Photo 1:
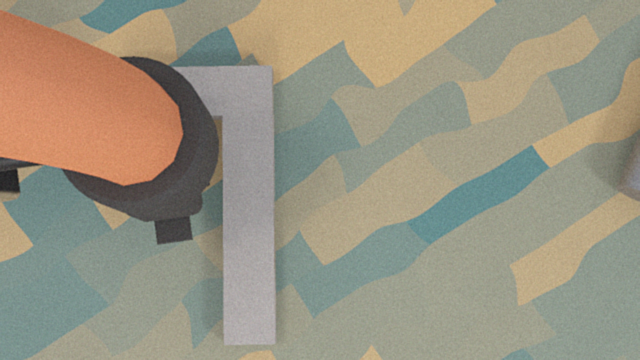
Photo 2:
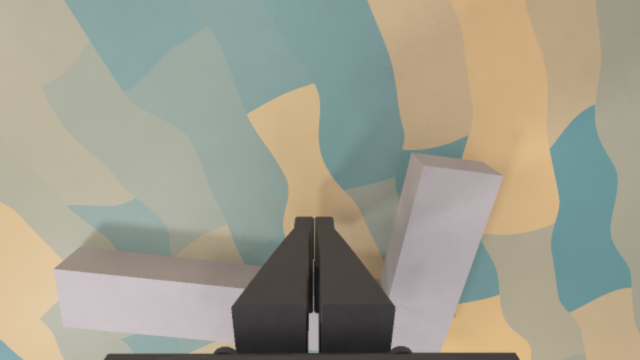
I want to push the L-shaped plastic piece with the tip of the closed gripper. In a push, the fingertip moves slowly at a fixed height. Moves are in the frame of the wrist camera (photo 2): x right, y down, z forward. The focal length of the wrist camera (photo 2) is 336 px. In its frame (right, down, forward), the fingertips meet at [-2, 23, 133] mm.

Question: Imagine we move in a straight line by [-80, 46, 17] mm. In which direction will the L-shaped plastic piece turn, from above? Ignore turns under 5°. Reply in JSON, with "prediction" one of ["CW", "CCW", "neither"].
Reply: {"prediction": "CCW"}

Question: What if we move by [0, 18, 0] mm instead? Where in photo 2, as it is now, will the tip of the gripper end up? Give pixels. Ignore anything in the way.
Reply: [314, 281]

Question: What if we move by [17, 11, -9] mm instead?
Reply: [358, 271]

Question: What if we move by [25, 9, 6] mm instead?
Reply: [375, 255]
